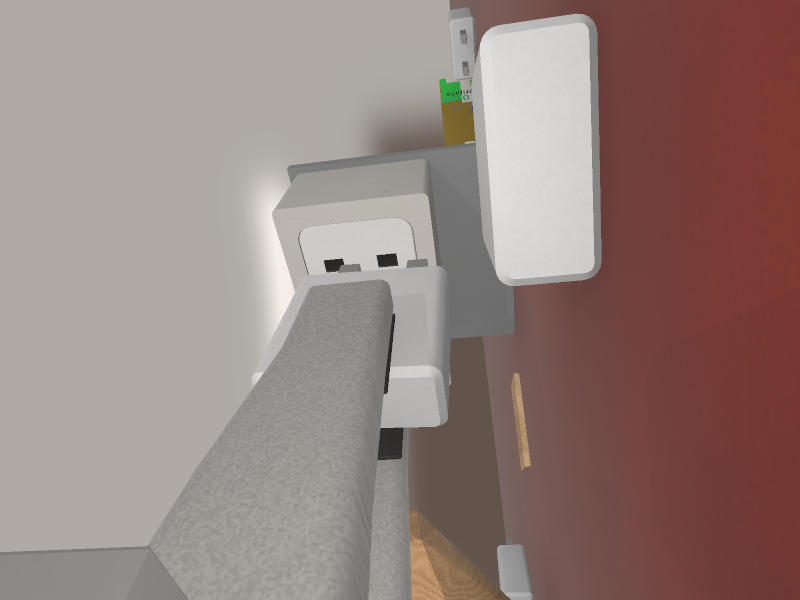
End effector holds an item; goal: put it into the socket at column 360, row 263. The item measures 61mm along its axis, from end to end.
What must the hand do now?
Tilt the item's rear end 3° to the right, pivoting on its tip. Shift the item 8.7 mm to the left and 22.2 mm away from the viewer. Then guide it straight in.
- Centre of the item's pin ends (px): (384, 266)
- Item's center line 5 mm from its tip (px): (382, 274)
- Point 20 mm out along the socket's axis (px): (354, 289)
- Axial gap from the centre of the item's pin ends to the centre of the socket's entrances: 36.3 mm
